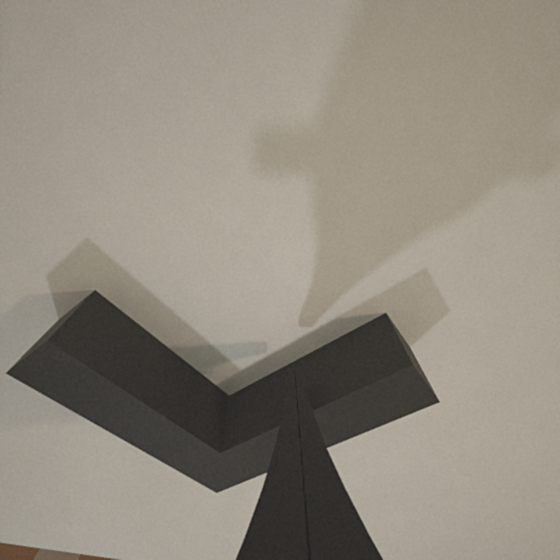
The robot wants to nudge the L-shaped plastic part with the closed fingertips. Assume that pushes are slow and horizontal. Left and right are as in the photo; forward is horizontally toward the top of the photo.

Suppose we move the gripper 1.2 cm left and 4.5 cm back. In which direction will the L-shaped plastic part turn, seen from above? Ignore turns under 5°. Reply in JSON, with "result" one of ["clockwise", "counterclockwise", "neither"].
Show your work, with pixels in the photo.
The push goes from [294, 373] to [269, 432].
In the photo, it goes mostly down.
The center of mass is at [233, 400]. Projected to the push's height, it's at [232, 405].
The push's line passes right of the center of mass.
Pushing down, right of the center of mass, turns it clockwise.
Answer: {"result": "clockwise"}

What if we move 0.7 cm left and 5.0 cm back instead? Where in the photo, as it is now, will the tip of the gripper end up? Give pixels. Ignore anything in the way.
[279, 438]

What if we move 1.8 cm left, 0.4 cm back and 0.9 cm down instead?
[256, 364]

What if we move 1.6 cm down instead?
[292, 349]
